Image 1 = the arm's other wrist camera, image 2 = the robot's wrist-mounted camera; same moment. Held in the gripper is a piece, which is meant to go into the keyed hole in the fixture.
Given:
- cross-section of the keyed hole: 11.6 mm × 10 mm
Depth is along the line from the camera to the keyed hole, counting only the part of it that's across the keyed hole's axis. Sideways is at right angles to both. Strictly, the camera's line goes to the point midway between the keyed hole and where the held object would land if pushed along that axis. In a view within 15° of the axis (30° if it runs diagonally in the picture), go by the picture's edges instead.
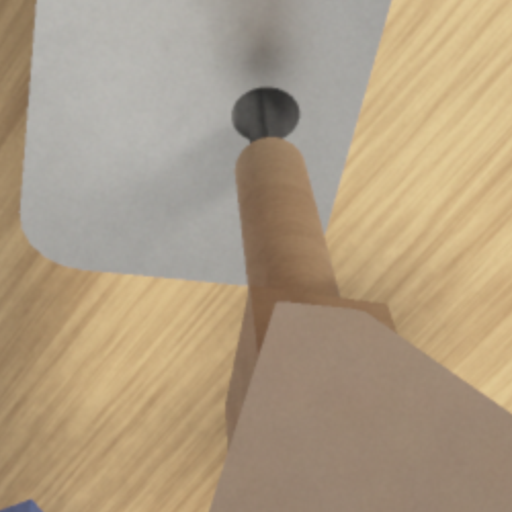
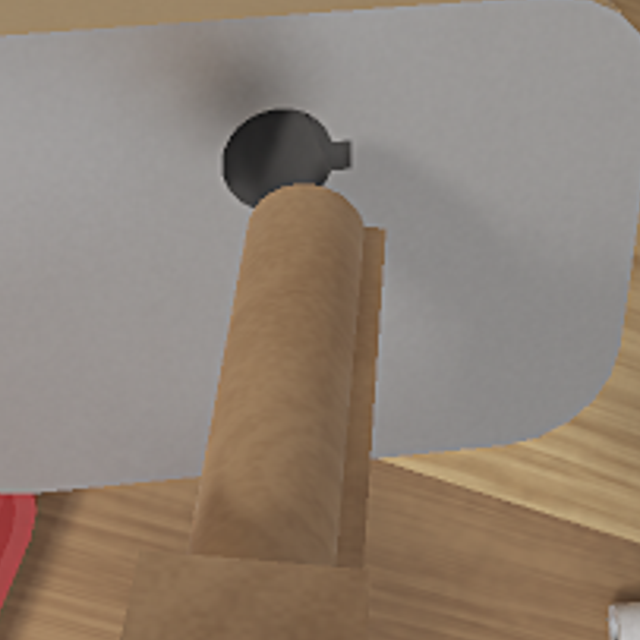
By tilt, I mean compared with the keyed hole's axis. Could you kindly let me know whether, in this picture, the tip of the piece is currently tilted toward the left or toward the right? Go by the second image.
The tip is tilted toward the right.
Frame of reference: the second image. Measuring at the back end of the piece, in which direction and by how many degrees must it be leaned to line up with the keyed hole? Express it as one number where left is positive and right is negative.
-15.1°
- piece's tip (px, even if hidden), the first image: (270, 169)
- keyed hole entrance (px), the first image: (265, 115)
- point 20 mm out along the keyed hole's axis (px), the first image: (273, 203)
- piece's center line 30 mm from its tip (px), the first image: (289, 271)
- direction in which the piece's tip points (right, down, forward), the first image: [-0.08, -0.36, 0.93]
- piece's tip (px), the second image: (306, 232)
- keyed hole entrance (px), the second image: (278, 160)
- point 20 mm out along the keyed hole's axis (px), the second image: (325, 278)
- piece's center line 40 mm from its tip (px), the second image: (262, 559)
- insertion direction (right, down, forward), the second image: [-0.15, -0.56, 0.82]
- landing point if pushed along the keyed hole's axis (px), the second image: (277, 161)
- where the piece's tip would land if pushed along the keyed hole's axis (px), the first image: (265, 115)
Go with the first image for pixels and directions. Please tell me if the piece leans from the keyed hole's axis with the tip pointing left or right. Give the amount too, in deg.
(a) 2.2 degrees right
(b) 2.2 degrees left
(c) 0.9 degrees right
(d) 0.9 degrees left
b
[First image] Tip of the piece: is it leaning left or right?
Left.
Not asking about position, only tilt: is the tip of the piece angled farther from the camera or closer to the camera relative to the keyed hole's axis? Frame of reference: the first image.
farther
